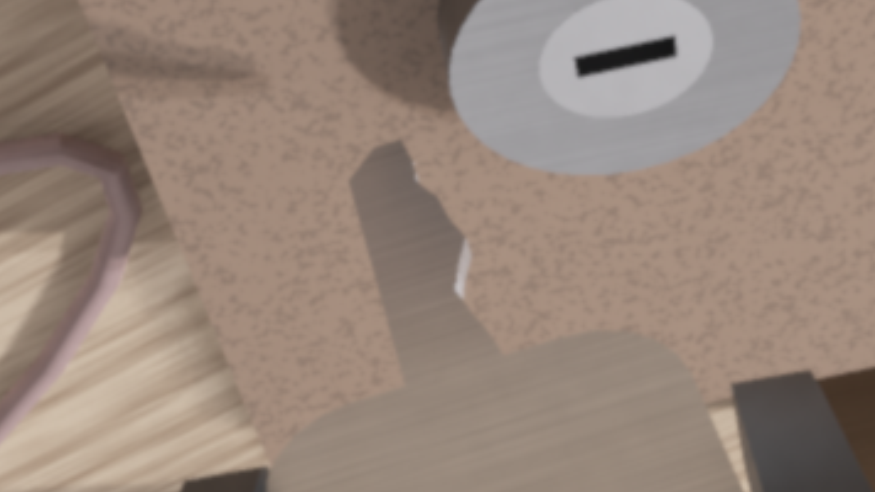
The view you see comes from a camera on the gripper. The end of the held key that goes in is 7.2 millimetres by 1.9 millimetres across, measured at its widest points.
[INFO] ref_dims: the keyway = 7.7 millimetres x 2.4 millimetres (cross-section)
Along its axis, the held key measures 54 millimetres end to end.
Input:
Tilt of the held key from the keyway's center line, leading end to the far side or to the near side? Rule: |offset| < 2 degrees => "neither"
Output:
far side
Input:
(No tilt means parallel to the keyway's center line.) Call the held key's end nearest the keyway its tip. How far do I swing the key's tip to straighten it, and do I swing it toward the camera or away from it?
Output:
11°, toward the camera
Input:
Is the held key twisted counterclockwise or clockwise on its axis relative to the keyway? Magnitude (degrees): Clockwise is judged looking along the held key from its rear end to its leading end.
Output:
counterclockwise, 2 degrees
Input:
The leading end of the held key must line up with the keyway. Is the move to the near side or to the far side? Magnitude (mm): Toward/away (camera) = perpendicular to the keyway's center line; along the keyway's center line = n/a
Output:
near side, 3.0 mm
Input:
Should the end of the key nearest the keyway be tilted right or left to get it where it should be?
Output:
right
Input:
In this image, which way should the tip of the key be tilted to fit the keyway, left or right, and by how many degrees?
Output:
Right, 5 degrees
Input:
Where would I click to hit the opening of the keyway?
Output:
x=625, y=56
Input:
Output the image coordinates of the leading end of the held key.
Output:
x=390, y=152
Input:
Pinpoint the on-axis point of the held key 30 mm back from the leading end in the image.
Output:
x=475, y=425
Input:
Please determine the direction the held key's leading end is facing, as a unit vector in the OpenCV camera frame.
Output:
[-0.21, -0.57, 0.79]
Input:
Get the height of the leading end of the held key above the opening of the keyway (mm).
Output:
1.4 mm
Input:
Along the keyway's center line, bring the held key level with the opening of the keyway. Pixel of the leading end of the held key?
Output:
x=387, y=138
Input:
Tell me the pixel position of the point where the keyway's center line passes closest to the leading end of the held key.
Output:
x=629, y=70
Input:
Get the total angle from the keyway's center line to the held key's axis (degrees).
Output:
13 degrees
